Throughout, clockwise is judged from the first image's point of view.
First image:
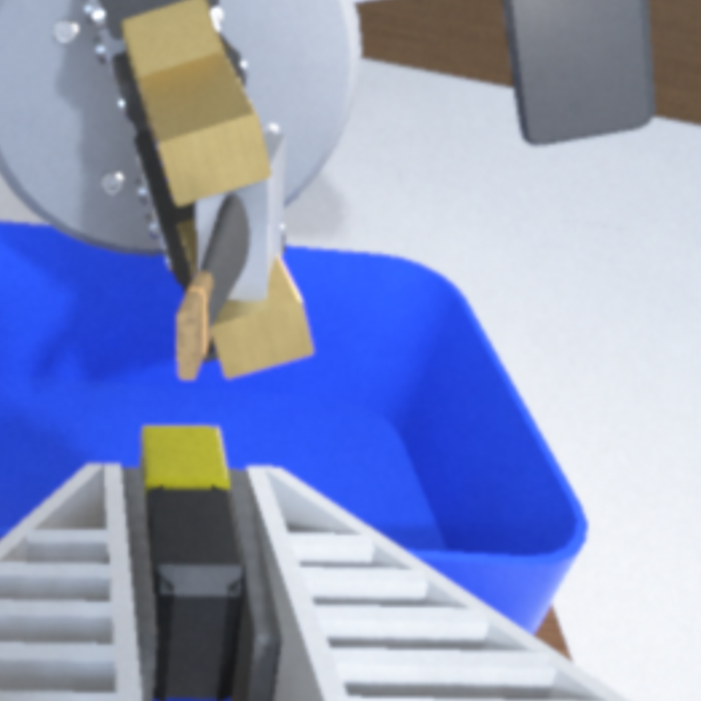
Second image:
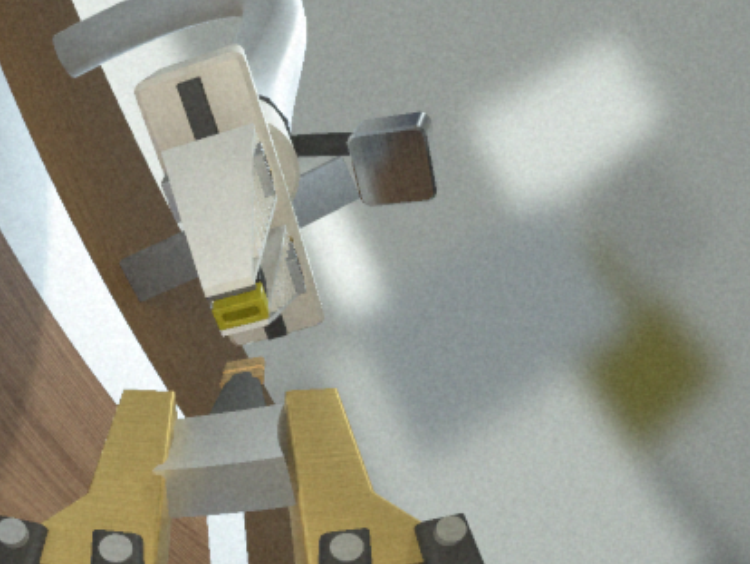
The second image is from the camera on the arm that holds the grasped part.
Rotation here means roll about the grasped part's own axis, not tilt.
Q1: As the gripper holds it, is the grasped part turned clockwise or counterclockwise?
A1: Clockwise

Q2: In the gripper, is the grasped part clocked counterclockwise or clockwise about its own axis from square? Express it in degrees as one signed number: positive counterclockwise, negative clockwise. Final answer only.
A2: -13

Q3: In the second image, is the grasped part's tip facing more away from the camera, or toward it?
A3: Away
